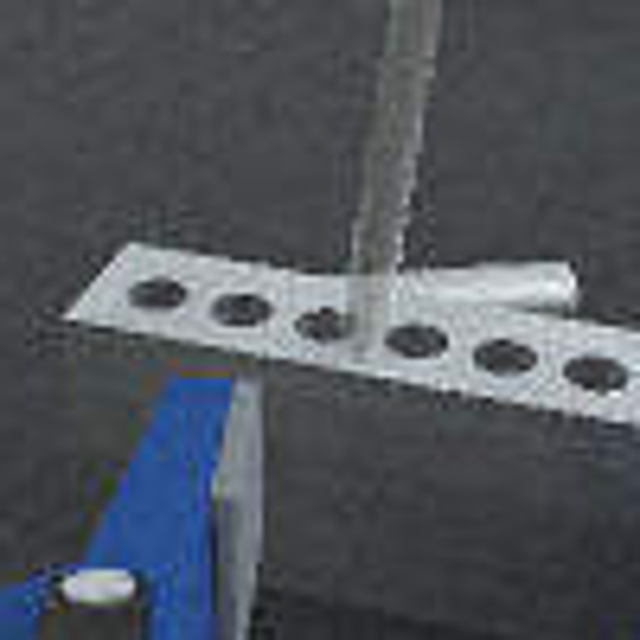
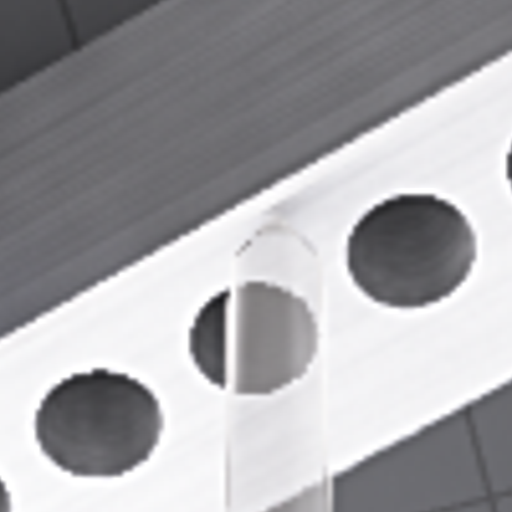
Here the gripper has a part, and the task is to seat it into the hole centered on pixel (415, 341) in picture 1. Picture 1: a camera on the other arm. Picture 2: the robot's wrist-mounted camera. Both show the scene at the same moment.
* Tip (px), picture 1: [358, 358]
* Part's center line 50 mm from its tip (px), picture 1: [400, 101]
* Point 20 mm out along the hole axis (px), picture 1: [419, 243]
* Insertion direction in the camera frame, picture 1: [-0.03, 0.86, 0.51]
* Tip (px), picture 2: [276, 224]
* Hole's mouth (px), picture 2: [253, 339]
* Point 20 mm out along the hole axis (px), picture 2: [271, 466]
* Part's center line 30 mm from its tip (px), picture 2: [276, 438]
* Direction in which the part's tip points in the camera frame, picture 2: [0.00, -0.47, 0.88]
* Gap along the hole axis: 0.3 mm
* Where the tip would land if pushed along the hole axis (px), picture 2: [276, 223]
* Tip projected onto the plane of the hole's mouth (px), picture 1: [358, 359]
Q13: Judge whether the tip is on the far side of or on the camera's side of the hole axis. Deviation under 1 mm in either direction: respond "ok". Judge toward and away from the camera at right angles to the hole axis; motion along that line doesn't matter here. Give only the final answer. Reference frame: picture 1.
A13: Camera's side
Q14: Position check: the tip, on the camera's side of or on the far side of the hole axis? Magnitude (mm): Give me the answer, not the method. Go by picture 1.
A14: Camera's side, 6.8 mm
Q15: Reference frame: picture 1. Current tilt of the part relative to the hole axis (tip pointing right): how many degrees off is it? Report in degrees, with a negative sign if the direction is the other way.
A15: -6.4
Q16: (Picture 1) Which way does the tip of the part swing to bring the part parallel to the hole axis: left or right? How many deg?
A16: Right, 6.4°
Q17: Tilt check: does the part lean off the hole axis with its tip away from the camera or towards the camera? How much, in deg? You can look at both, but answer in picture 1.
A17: Away, 0.3°
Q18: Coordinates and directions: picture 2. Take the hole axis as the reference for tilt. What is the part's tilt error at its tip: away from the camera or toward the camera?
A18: The tip is off by 3.7° toward the camera.
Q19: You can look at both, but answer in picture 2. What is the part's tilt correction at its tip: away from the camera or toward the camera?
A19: The tip needs 3.7° away from the camera.
